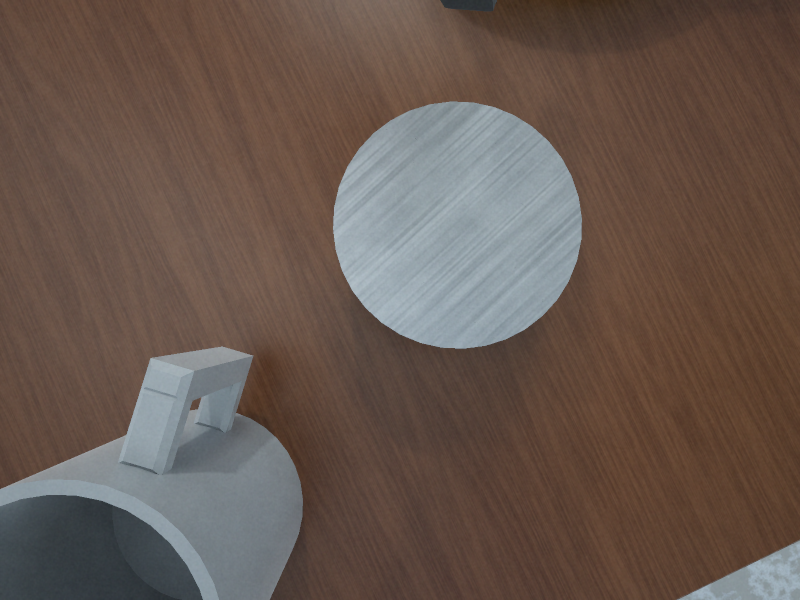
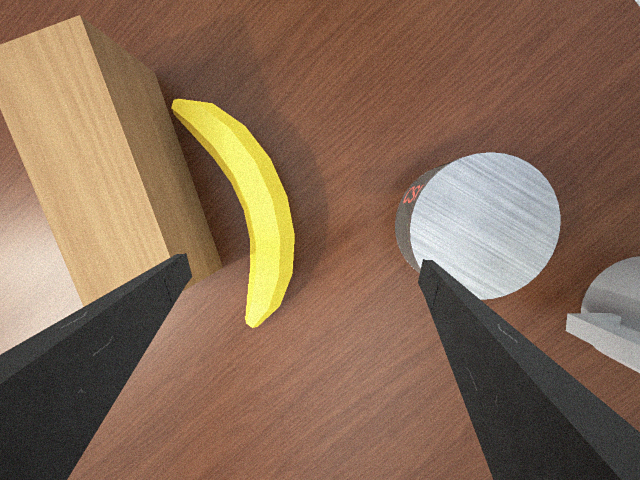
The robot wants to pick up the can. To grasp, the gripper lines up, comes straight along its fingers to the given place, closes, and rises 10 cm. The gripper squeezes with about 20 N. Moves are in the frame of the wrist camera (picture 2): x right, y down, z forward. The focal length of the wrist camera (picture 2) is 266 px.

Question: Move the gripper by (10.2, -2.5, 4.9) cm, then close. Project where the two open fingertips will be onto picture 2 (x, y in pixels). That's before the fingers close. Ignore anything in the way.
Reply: (386, 219) and (552, 222)

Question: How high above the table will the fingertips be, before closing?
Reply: 1.9 cm

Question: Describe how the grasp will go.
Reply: It's held firmly, and lifts cleanly.

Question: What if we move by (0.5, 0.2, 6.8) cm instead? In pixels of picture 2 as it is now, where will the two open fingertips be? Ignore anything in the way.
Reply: (243, 258) and (390, 262)

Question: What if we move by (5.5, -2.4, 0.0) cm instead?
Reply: (311, 211) and (544, 216)

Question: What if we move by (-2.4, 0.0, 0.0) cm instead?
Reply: (137, 265) and (367, 270)

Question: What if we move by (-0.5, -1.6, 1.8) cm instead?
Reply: (197, 230) and (398, 235)

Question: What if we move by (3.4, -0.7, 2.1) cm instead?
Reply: (272, 248) and (469, 253)

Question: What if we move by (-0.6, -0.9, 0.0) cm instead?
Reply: (176, 246) and (406, 251)

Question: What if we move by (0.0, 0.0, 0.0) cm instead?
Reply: (189, 265) and (419, 270)

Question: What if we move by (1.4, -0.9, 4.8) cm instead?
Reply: (249, 244) and (414, 248)
